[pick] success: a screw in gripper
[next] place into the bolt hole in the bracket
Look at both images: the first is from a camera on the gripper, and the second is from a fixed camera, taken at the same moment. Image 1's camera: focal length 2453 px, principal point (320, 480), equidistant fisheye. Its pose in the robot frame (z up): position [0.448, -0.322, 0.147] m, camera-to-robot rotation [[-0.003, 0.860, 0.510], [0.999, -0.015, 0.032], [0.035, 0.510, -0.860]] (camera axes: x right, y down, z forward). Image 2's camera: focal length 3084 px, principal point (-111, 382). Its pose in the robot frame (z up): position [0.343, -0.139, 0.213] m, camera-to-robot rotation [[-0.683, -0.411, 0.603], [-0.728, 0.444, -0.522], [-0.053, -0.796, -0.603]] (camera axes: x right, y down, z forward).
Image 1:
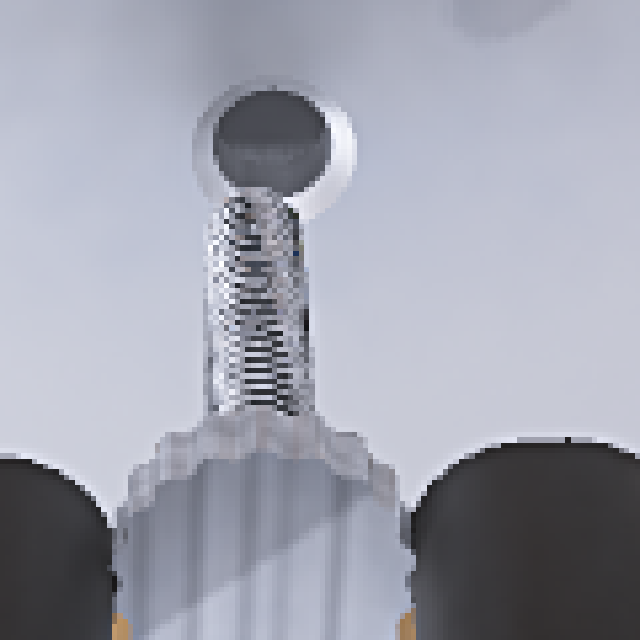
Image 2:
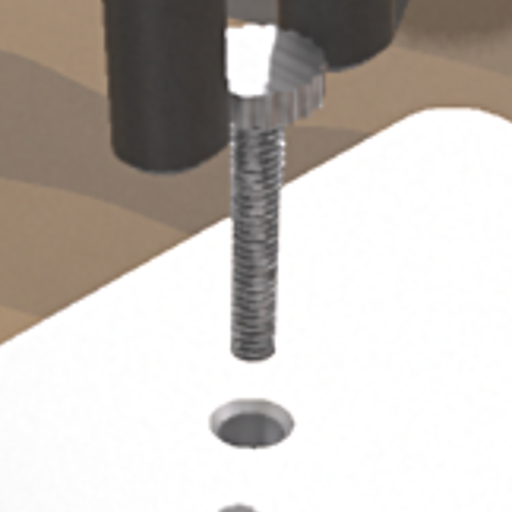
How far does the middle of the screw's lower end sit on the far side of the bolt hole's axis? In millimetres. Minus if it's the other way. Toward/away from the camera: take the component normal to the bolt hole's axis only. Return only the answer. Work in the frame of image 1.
0.9
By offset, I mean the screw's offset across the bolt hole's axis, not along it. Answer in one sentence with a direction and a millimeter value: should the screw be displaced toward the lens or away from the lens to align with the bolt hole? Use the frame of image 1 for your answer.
It should be displaced 0.9 mm toward the lens.
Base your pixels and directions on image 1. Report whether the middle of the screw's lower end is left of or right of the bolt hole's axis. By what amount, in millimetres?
1.1 mm left
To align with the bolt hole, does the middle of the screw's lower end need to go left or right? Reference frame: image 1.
Right
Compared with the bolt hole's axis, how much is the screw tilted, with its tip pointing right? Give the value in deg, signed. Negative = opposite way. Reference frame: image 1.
0.0
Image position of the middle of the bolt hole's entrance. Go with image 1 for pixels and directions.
(273, 153)
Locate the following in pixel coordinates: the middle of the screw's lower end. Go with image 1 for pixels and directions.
(253, 230)
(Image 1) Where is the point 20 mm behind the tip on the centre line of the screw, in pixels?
(259, 423)
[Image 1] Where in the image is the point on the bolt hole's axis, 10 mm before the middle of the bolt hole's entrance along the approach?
(276, 231)
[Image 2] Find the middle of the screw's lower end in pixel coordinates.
(252, 351)
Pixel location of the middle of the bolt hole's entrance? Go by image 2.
(251, 423)
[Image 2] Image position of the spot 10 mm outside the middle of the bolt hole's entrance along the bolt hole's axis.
(253, 340)
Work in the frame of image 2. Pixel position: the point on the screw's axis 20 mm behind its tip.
(256, 177)
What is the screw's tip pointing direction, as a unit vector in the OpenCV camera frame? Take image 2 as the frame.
[0.05, 0.80, 0.60]
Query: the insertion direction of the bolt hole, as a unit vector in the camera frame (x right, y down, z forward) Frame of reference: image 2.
[0.05, 0.80, 0.60]
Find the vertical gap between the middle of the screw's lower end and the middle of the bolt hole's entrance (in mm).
7.7
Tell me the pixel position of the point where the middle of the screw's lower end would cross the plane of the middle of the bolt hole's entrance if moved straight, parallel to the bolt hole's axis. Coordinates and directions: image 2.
(251, 413)
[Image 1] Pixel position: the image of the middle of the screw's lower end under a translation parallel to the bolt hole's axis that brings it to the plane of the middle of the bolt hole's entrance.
(252, 170)
